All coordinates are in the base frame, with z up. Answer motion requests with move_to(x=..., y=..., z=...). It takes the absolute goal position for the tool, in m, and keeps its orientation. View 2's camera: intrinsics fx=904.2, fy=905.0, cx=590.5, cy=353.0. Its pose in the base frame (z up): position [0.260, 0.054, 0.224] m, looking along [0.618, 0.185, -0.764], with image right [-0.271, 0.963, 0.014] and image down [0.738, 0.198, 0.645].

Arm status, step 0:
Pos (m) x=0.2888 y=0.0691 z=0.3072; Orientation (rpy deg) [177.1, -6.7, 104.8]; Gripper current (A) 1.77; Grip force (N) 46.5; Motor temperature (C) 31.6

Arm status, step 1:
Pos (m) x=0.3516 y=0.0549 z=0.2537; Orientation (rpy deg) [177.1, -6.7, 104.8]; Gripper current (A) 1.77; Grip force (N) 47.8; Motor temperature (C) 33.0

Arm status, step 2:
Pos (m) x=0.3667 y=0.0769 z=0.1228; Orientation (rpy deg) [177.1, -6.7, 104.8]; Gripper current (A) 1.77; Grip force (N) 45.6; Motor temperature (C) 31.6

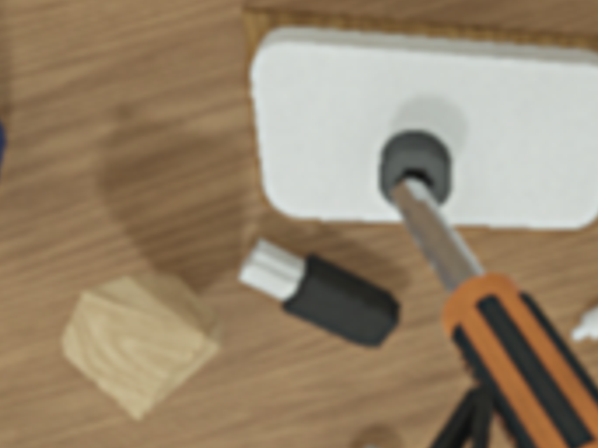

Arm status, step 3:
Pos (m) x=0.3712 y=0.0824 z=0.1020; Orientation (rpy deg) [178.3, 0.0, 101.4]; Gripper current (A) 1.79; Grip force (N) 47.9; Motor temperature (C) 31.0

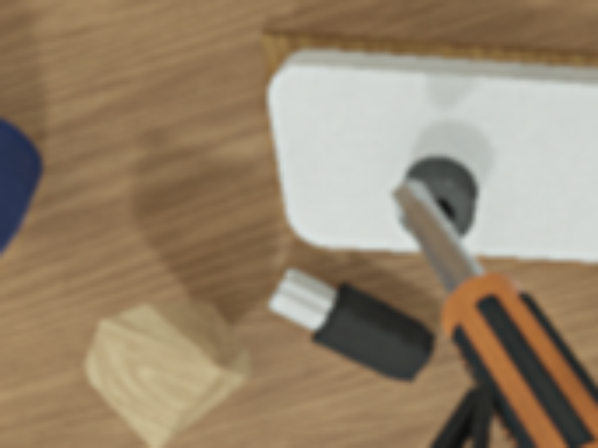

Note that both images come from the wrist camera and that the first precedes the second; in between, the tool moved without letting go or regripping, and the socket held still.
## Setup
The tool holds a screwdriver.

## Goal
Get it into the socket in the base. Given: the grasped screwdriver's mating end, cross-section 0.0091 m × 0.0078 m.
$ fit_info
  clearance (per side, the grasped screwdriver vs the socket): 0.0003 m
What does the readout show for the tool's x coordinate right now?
0.3712 m
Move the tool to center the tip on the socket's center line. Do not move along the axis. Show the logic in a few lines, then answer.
Now at x=0.3712 y=0.0824 z=0.1020
Move by x=0.0079 y=0.0075 z=0.0000
x: 0.3712 + 0.0079 = 0.3791
y: 0.0824 + 0.0075 = 0.0899
z: 0.1020 + 0.0000 = 0.1020
Answer: move_to(x=0.3791, y=0.0899, z=0.1020)
